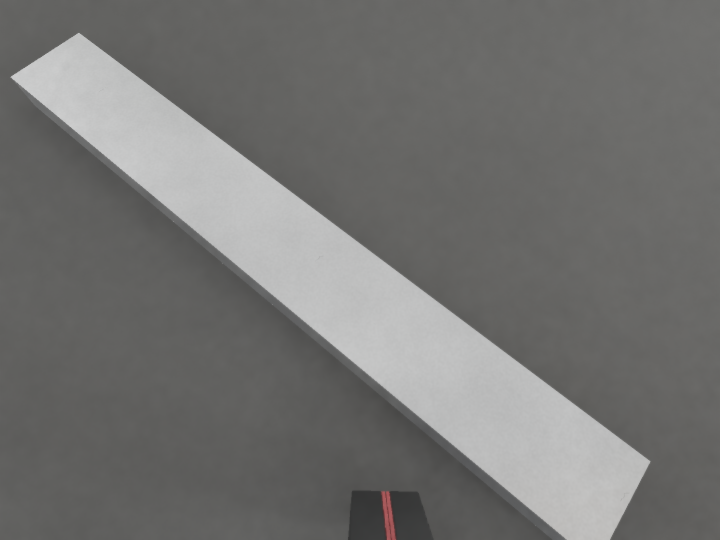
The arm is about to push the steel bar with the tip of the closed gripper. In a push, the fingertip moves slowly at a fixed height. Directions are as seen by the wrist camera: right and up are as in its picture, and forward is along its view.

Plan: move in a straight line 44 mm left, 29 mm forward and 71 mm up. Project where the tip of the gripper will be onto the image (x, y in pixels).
(241, 249)

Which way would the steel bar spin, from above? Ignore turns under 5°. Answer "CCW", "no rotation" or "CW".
no rotation

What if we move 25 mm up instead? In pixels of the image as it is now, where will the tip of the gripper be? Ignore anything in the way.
(384, 422)

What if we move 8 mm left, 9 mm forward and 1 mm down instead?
(354, 506)
